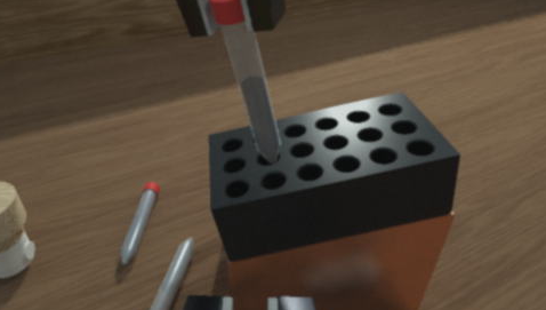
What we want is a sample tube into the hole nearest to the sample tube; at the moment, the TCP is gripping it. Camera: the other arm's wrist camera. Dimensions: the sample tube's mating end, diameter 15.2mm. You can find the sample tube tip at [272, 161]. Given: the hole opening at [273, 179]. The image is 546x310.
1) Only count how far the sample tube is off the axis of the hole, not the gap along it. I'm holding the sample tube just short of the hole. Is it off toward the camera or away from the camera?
It's off away from the camera.
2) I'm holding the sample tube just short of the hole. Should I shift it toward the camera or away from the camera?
I should shift it toward the camera.
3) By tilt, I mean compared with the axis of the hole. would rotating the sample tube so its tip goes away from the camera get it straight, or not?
no
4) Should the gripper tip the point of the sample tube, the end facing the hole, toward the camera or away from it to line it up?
Toward the camera
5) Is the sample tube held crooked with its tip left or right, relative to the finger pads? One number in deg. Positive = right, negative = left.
-2
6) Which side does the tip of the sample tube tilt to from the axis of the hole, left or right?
Right
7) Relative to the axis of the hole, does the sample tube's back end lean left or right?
Left
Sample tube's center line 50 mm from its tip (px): [256, 100]
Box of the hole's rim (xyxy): [261, 171, 285, 188]
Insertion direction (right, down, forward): [0.18, 0.80, 0.57]
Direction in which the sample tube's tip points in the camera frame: [0.21, 0.72, 0.66]
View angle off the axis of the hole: 48 degrees
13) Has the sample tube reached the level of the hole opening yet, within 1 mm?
No
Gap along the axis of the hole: 12.3 mm
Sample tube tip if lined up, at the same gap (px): [270, 165]
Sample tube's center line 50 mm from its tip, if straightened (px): [259, 94]
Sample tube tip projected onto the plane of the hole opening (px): [275, 175]
